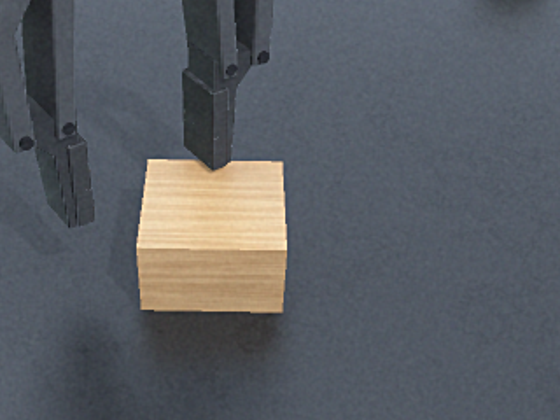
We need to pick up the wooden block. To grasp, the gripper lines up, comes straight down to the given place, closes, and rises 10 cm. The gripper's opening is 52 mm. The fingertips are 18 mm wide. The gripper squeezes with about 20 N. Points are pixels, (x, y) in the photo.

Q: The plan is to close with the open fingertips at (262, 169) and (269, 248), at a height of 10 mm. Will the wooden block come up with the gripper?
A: No.
